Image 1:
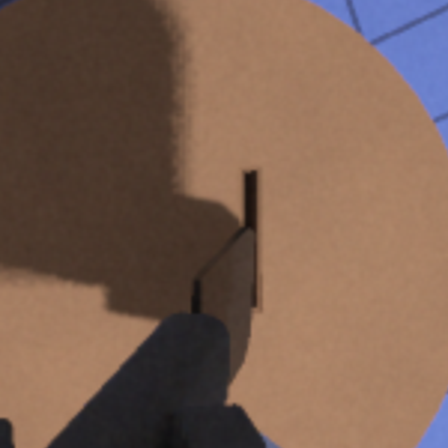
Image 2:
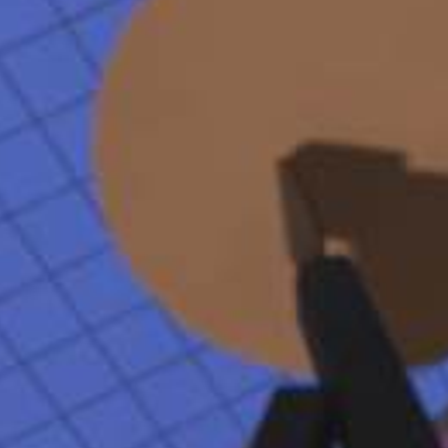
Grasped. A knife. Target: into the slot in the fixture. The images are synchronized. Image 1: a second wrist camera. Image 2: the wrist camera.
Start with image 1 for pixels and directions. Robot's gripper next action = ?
Tilt the knife's back end 13° right, pivoting on its tip. Turn it 3° counterclockwise, as seen from its back end. Move the knife 6.7 mm up in the image. Then push it straight in.
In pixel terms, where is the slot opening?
(250, 242)
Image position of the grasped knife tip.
(251, 284)
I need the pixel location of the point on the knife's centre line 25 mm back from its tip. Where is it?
(223, 322)
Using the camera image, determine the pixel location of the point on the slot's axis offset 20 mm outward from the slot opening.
(255, 266)
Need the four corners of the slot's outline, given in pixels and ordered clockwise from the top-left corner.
(242, 172), (256, 171), (257, 308), (244, 309)
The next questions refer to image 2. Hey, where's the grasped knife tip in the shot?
(285, 194)
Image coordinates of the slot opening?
(290, 211)
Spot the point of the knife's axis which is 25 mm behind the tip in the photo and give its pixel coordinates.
(304, 241)
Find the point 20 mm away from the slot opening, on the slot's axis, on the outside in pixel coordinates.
(283, 252)
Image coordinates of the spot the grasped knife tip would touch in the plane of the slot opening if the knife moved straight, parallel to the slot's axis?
(287, 184)
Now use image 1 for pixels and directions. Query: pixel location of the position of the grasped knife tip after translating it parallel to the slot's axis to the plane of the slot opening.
(249, 278)
